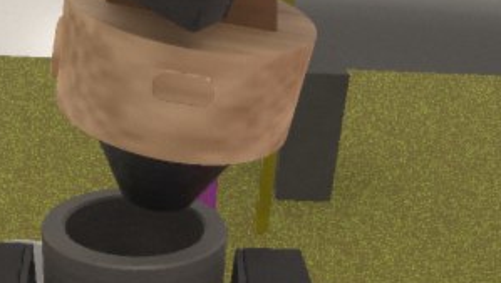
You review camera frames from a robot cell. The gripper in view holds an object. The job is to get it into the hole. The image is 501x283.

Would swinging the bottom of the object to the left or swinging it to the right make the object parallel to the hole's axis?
Right

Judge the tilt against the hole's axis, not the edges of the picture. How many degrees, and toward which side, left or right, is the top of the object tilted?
8 degrees, right

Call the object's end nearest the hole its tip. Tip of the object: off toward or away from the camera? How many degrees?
Away, 5°

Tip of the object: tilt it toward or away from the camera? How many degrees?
Toward, 5°

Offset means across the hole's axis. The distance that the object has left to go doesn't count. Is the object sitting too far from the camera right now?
Yes
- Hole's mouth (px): x=134, y=223
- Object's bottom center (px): x=156, y=193
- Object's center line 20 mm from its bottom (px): x=181, y=62
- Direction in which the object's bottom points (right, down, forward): [-0.15, 0.78, 0.60]
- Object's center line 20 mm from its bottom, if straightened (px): x=161, y=56
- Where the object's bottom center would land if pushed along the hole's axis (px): x=155, y=211
